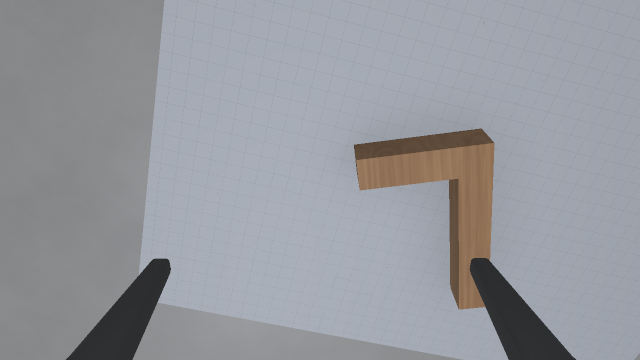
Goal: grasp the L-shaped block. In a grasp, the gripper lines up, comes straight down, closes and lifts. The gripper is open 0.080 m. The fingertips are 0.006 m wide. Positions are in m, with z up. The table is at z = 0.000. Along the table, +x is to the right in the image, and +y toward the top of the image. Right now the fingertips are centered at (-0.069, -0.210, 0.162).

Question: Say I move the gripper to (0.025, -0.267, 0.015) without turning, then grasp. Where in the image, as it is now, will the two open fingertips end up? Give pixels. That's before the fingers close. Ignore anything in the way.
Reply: (409, 191) and (540, 190)

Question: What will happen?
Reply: It's held firmly, and lifts cleanly.

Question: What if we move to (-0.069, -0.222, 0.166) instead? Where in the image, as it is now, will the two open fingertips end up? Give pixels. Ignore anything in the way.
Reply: (173, 308) and (467, 307)

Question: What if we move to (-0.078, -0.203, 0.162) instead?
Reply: (132, 244) and (440, 243)

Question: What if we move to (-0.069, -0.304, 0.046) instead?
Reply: (251, 271) and (388, 271)

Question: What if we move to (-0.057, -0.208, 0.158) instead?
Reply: (218, 249) and (511, 249)

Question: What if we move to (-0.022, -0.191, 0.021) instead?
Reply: (334, 67) and (487, 67)
